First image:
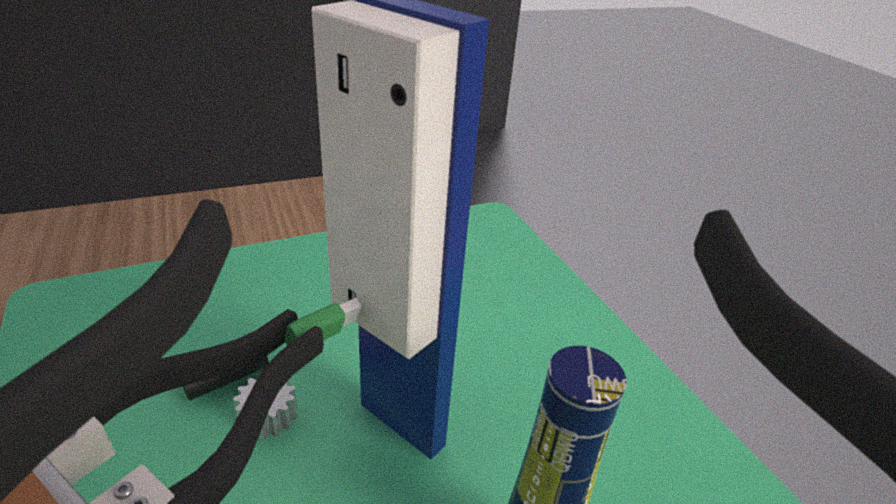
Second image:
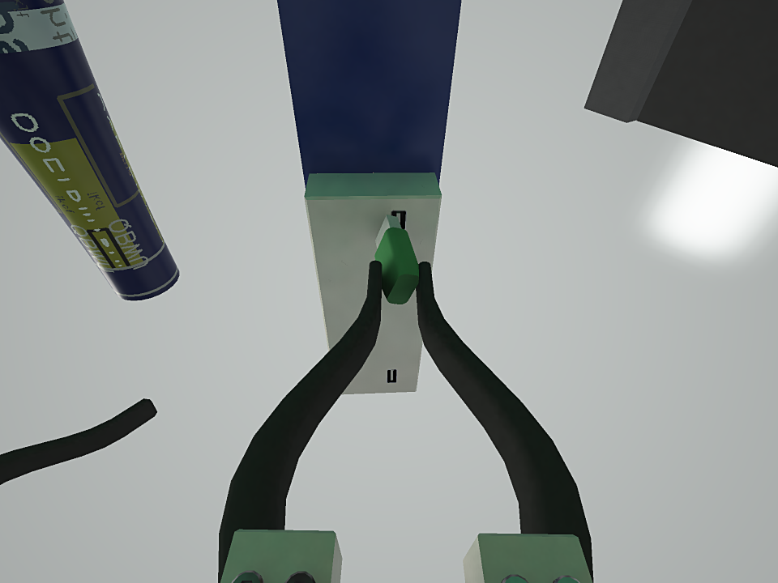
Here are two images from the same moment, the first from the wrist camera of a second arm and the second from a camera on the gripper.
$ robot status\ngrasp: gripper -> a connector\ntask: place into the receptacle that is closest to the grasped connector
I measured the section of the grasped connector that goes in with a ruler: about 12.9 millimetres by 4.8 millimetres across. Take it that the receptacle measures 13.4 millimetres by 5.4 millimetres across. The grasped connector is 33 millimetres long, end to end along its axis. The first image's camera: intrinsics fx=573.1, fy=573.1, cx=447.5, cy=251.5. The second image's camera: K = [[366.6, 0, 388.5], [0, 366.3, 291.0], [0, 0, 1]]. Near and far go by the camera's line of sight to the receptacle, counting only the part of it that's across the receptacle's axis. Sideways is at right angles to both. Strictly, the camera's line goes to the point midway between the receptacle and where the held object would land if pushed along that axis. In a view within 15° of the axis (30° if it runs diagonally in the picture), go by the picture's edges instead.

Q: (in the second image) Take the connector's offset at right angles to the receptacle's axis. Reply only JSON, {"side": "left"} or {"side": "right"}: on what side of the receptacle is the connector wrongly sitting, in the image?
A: {"side": "left"}

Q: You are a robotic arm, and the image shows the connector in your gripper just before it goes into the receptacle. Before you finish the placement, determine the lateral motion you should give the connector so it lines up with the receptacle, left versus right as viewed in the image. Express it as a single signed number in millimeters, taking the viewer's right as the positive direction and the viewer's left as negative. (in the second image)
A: +4.8 mm

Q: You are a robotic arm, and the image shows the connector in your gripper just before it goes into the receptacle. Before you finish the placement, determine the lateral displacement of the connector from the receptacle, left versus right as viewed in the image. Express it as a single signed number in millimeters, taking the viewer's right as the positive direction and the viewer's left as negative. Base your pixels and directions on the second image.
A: -4.8 mm

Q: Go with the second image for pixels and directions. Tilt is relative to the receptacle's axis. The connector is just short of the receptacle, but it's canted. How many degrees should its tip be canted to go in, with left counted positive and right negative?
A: -7°

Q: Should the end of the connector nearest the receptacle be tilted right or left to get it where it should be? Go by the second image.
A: right

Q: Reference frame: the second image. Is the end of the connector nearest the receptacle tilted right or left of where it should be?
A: left

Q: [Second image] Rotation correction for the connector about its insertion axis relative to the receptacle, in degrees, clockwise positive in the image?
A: -20

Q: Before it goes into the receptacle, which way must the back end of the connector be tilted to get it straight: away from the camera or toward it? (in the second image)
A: The back end must be tilted 4° toward the camera.

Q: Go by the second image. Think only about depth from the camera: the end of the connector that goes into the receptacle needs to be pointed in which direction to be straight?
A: Away from the camera

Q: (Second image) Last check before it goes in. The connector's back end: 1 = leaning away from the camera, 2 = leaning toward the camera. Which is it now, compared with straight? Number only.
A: 1

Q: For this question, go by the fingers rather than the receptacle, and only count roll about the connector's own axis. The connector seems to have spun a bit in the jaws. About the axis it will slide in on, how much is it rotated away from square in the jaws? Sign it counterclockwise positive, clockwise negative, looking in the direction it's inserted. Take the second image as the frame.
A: -20°

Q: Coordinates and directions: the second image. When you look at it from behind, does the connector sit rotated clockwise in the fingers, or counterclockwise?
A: clockwise
